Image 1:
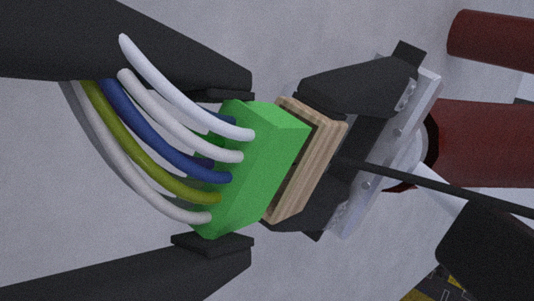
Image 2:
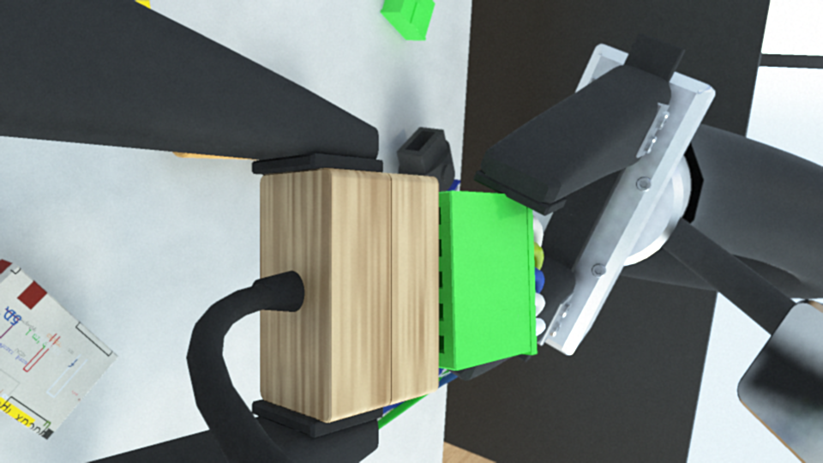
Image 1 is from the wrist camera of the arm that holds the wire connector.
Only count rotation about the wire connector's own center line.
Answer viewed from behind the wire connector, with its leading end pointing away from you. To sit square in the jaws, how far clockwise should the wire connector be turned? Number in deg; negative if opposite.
-31

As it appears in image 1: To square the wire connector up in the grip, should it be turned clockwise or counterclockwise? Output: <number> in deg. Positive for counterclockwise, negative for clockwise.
+31
